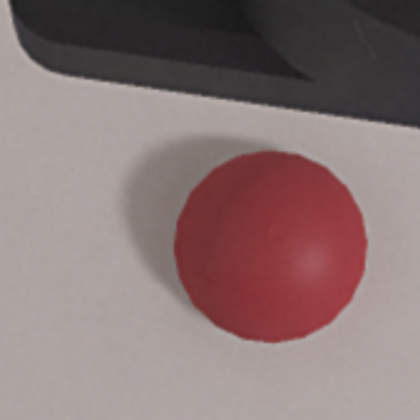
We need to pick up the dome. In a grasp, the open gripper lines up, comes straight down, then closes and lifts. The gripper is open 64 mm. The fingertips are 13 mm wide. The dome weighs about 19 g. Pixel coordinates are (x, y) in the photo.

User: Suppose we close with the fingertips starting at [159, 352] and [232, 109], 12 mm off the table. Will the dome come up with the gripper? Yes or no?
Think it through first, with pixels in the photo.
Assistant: Way in: clear.
The fingers overlap it by 9 mm from their tips.
They meet a corner or a slope.
That's too steep for friction to hold.
Answer: No
